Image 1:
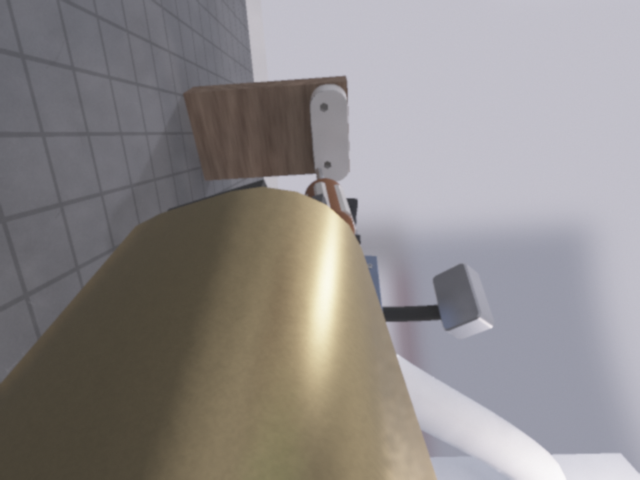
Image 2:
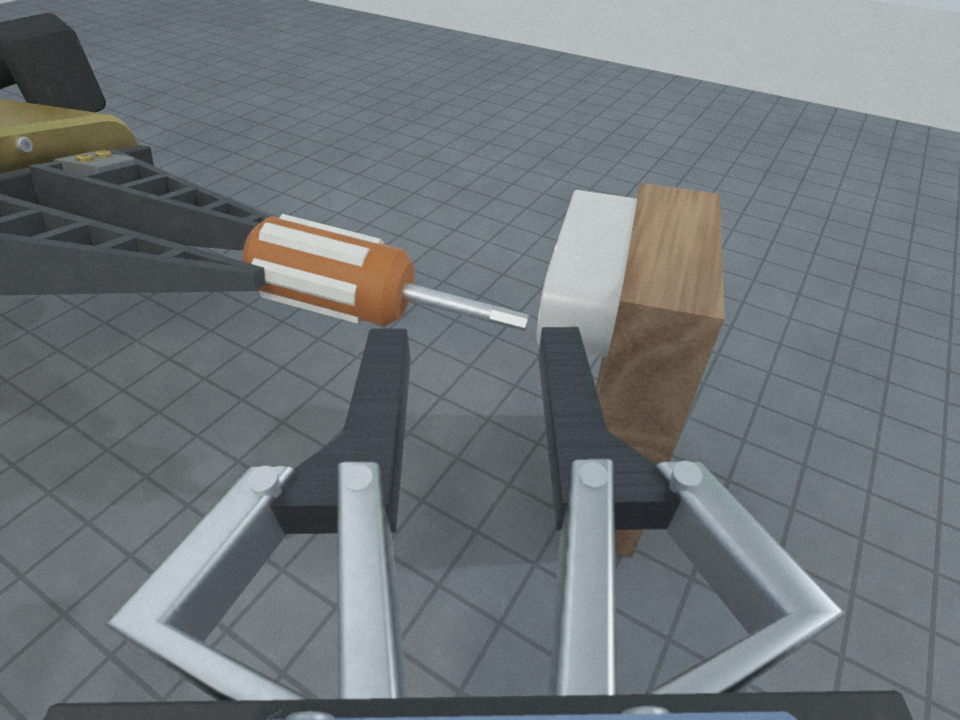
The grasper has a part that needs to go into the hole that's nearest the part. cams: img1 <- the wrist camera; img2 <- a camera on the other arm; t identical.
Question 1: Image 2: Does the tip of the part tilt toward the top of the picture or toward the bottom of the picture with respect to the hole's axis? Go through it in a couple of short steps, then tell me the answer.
Tip at (527, 323)
50 mm back along its center line: (353, 277)
If it were straight, that would be at (355, 290)
The difference has a component of 12.8 px toward the top of the picture
At about 3.57 px/mm, that's 12.8 / 3.57 = 3.6 mm
Its rear end leans asin(3.6 / 50) = 4° that way, so its tip points toward the bottom of the picture
Answer: down
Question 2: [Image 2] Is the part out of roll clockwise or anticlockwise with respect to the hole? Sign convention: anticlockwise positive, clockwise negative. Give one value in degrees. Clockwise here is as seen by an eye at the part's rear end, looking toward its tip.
7
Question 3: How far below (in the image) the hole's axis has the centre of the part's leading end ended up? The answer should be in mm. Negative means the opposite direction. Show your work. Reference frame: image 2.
Tip at (527, 323), hole at (545, 304)
Gap along the axis ≈ 4.0 mm
Pushed straight in, it lands at (542, 326)
Its miss has a component of 21.4 px toward the bottom of the picture
Scale that way ≈ 3.77 px/mm
Offset = 21.4 / 3.77 = 5.7 mm
Answer: 5.7
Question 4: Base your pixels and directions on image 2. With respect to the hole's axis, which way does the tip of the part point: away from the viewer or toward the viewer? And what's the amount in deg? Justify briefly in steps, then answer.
Tip at (527, 323)
50 mm back along its center line: (353, 277)
If it were straight, that would be at (355, 290)
The difference has a component of 4.7 px toward the viewer
At about 1.43 px/mm, that's 4.7 / 1.43 = 3.3 mm
Its rear end leans asin(3.3 / 50) = 4° that way, so its tip points away from the viewer
Answer: away, 4 degrees
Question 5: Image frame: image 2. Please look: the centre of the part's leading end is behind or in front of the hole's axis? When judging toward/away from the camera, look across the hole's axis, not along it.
behind
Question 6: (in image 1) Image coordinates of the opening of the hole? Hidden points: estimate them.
(327, 164)
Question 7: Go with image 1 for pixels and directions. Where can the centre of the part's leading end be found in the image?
(318, 170)
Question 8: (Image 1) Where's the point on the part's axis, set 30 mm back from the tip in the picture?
(322, 190)
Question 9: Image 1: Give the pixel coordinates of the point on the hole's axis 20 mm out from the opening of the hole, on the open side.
(327, 177)
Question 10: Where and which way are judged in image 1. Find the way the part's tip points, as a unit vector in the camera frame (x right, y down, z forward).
[-0.08, -0.53, 0.84]
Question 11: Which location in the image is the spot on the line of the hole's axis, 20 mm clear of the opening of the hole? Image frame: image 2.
(472, 291)
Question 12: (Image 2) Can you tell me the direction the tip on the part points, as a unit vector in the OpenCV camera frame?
[0.96, 0.26, -0.11]
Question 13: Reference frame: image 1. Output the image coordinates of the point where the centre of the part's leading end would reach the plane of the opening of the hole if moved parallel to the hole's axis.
(318, 168)
